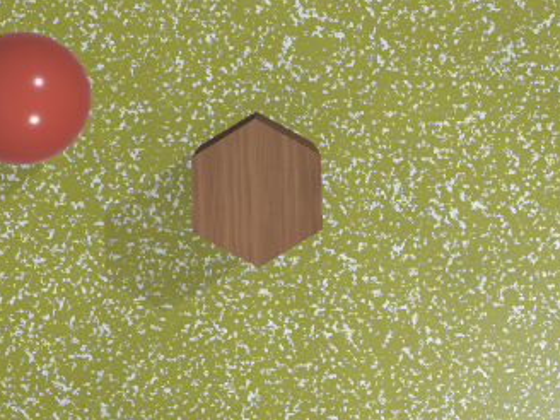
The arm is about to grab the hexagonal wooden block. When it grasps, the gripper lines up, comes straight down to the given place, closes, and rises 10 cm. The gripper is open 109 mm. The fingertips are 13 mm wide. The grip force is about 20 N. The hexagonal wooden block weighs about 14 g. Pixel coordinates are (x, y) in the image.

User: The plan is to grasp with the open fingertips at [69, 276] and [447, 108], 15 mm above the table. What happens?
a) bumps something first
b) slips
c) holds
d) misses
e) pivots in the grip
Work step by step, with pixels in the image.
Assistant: Way in: clear.
The fingers overlap it by 10 mm from their tips.
Width at the pads: 36 mm
Once gripped, the pads press on it head-on.
Weight: about 14 g
Center of mass: [257, 184], 2 mm horizontally from the middle of where it's gripped
The pads can hold that.
Answer: c
